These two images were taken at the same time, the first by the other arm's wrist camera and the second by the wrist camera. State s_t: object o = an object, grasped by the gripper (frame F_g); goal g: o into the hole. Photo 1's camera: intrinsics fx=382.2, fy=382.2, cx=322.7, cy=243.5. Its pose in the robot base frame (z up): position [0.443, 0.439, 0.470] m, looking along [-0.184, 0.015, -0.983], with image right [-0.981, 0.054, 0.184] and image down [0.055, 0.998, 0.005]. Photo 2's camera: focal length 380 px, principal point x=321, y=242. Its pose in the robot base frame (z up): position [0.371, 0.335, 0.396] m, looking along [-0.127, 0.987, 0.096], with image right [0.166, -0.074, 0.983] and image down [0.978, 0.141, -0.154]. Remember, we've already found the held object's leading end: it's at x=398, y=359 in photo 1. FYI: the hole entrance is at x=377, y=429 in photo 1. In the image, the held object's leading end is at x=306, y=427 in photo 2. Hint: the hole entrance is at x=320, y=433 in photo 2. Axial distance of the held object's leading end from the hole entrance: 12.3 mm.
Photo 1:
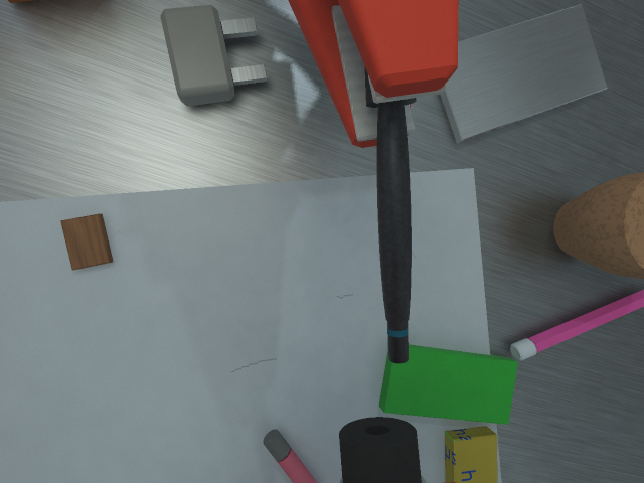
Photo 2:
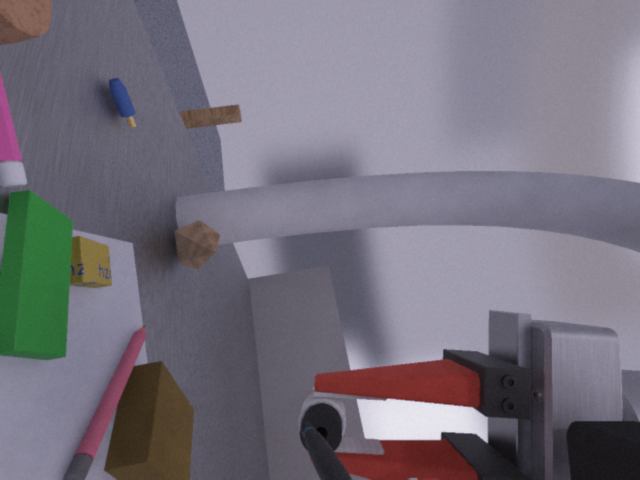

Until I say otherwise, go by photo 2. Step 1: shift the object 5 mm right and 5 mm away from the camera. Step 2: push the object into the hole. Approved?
No. Tilt the object's rear end 16° left and 3° away from the camera, pivoting on its leading end. Then make that move, and guide it straight in.
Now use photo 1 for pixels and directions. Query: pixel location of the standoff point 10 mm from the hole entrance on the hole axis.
x=372, y=377
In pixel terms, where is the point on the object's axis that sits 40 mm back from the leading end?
x=392, y=166
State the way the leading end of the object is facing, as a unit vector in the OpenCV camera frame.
[0.06, 0.98, 0.18]
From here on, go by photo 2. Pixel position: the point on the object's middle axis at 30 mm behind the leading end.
x=330, y=469
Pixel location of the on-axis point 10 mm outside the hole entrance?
x=319, y=445
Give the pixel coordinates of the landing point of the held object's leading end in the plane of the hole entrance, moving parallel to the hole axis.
x=309, y=415
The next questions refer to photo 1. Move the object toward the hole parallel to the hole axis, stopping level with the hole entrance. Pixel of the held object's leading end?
x=404, y=419
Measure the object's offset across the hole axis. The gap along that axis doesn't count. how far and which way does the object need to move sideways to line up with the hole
6 mm left
